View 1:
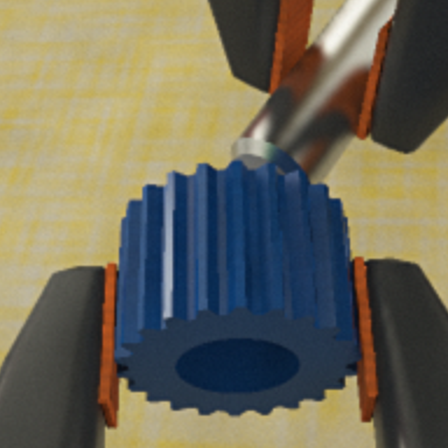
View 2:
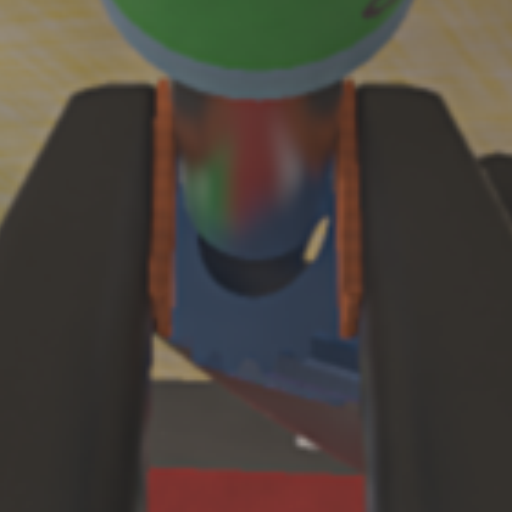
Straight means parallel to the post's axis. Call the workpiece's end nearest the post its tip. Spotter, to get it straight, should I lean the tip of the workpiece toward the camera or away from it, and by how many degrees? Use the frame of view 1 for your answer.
Toward the camera, 13°

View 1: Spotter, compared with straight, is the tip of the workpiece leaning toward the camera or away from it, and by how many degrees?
Away from the camera, 13°

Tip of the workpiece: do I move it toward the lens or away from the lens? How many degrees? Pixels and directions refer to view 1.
Toward the lens, 13°

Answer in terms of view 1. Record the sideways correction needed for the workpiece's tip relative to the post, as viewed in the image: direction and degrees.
Right, 31°
